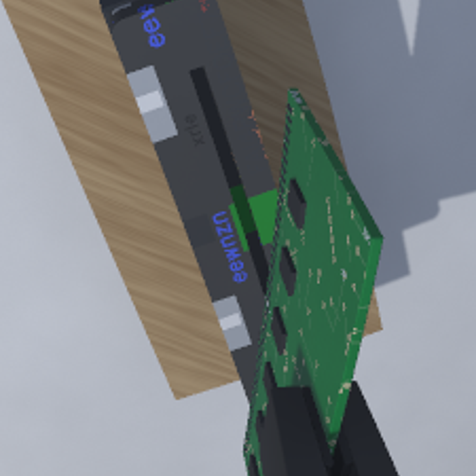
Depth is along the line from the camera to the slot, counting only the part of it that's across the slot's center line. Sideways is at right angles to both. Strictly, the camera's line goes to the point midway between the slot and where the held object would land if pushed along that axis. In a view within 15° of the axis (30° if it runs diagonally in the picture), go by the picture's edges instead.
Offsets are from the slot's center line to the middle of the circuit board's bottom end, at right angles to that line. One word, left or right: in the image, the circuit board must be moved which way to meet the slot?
right
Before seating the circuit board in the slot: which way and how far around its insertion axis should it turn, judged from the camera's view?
counterclockwise 19°
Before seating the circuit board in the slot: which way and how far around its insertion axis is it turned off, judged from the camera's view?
clockwise 19°
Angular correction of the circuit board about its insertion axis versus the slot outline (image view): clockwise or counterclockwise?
counterclockwise
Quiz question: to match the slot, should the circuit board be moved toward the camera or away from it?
Toward it
